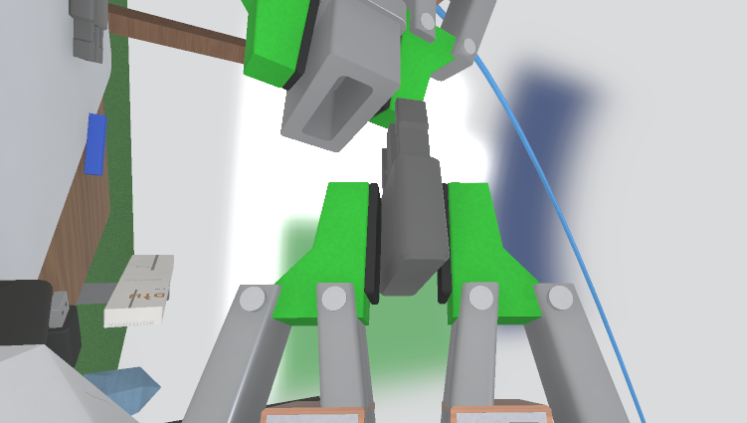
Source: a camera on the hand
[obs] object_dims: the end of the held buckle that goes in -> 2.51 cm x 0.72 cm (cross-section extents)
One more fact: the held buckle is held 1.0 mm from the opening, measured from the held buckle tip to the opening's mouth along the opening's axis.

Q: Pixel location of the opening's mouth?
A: (335, 112)
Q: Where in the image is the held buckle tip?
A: (401, 129)
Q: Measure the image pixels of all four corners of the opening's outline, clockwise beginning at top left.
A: (341, 73), (375, 88), (330, 142), (300, 132)
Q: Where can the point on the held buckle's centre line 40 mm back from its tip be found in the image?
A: (409, 275)
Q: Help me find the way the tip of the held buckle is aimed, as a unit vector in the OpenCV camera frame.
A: [-0.07, -0.90, 0.44]
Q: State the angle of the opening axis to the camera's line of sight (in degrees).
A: 53°
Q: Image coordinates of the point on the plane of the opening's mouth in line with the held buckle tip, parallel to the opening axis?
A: (401, 126)
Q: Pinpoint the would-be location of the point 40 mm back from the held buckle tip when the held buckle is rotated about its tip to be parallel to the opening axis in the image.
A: (401, 278)
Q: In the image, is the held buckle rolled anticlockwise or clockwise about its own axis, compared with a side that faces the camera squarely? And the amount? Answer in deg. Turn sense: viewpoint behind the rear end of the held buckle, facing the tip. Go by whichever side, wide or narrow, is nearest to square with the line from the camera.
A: Clockwise, 14°
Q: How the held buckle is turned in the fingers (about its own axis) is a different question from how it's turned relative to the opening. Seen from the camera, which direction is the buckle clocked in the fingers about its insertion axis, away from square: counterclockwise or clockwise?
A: clockwise
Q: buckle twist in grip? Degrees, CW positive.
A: +13°
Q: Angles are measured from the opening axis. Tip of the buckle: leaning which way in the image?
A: Left
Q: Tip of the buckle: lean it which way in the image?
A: Right
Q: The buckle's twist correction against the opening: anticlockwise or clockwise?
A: The twist correction is clockwise.
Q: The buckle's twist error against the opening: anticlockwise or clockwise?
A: The twist error is anticlockwise.
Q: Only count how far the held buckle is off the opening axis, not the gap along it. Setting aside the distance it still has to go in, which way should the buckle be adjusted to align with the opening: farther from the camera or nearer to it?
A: Nearer
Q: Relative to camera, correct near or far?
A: Near
